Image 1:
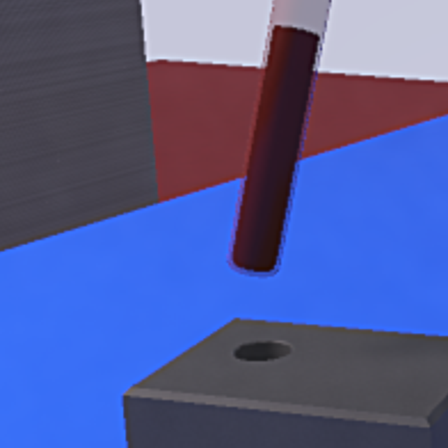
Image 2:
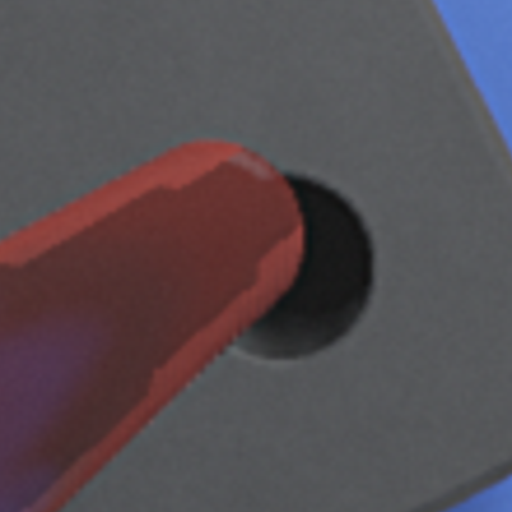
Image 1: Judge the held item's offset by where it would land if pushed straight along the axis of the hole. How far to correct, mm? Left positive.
-0.9 mm
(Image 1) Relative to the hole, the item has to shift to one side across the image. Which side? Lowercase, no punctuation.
right
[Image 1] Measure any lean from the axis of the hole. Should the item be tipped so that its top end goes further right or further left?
left
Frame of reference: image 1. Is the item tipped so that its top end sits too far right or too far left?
right
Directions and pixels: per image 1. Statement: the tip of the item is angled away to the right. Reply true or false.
false
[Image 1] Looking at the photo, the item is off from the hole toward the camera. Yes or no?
Yes
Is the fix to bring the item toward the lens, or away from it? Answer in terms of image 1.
Away from the lens, 3.8 mm.
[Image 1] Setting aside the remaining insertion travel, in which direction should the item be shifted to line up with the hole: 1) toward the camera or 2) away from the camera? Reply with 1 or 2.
2
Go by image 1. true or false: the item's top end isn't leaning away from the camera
true
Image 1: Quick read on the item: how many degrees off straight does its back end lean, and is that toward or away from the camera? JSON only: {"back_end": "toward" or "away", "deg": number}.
{"back_end": "toward", "deg": 3}
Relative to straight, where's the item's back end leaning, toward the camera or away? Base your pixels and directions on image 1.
It's leaning toward the camera.
